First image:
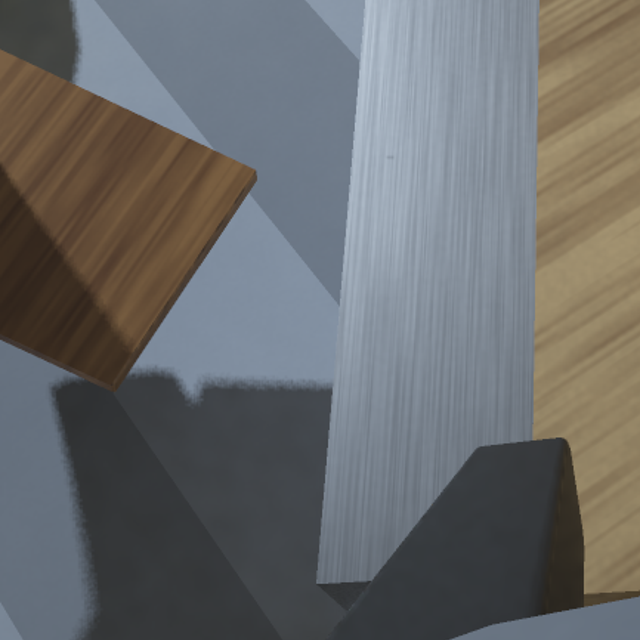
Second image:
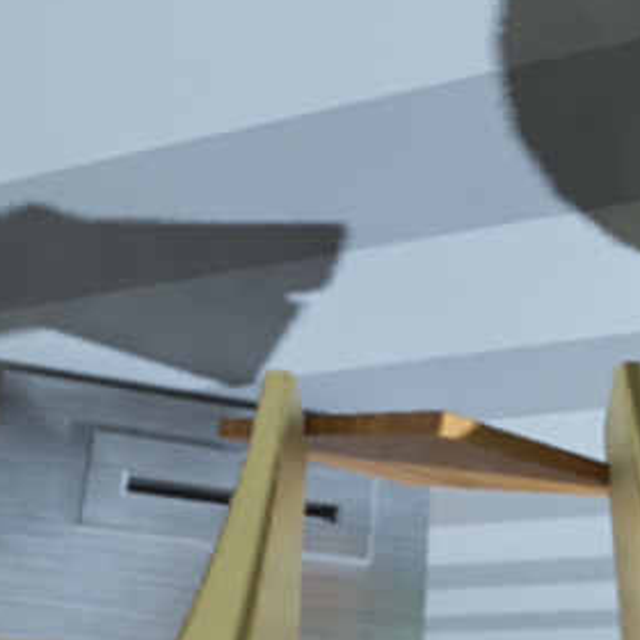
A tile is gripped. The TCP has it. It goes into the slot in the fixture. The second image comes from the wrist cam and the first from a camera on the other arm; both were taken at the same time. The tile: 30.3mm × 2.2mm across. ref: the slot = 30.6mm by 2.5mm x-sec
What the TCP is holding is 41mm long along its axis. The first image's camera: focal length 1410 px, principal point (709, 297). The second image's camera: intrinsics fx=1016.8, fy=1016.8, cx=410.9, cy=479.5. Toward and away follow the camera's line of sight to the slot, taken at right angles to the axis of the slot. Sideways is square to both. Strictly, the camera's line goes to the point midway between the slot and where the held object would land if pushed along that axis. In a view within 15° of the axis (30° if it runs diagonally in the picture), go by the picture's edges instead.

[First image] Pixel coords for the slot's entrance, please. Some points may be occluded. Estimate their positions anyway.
(379, 331)
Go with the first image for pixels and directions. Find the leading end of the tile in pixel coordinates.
(189, 277)
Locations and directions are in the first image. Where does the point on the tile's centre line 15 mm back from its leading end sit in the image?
(67, 220)
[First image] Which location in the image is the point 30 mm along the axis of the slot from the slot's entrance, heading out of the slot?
(111, 348)
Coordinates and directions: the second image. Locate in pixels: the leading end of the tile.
(321, 454)
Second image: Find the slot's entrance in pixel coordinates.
(234, 497)
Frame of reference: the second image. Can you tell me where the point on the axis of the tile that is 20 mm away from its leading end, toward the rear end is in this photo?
(421, 456)
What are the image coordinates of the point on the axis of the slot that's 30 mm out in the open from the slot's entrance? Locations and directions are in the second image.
(268, 420)
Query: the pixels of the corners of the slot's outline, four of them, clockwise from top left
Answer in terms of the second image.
(127, 473), (338, 503), (336, 519), (125, 490)
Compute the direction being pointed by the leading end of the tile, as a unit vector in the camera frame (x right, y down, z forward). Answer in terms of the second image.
[-0.63, -0.03, 0.78]
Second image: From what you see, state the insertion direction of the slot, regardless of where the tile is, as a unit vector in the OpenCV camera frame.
[-0.29, 0.32, 0.90]
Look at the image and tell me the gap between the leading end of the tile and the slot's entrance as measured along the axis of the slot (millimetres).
22.2
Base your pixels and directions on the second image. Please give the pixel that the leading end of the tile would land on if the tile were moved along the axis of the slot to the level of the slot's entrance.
(290, 506)
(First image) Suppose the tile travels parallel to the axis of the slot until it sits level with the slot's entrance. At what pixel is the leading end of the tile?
(383, 265)
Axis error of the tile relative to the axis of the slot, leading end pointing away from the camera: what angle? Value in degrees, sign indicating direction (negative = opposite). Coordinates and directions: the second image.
7
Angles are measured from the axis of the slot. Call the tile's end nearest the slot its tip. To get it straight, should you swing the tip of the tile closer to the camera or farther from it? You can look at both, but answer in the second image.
closer
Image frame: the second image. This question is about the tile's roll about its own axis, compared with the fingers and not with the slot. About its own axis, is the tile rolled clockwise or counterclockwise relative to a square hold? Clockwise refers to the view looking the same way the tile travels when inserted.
Clockwise
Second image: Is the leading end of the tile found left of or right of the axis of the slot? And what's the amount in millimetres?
7.7 mm right
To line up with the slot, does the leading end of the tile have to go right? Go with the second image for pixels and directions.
No
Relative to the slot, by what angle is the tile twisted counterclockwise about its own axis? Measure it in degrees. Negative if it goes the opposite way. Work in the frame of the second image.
1
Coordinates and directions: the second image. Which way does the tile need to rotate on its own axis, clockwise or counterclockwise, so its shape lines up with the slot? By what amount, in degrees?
1 deg clockwise
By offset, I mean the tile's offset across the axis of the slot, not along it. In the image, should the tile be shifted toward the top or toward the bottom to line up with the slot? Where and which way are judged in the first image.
Toward the bottom
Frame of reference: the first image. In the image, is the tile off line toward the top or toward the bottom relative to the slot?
Toward the top
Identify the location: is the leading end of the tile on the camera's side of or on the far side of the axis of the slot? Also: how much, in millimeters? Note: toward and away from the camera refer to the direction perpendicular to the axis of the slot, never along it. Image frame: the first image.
3.6 mm to the far side
